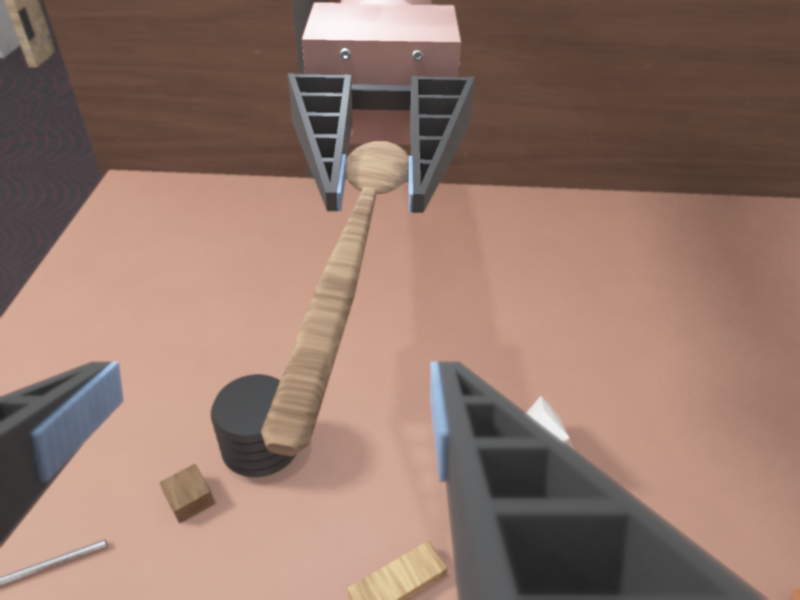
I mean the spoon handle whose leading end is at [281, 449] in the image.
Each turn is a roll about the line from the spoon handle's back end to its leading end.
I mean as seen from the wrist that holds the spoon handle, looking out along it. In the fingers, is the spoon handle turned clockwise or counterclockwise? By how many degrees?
5 degrees counterclockwise
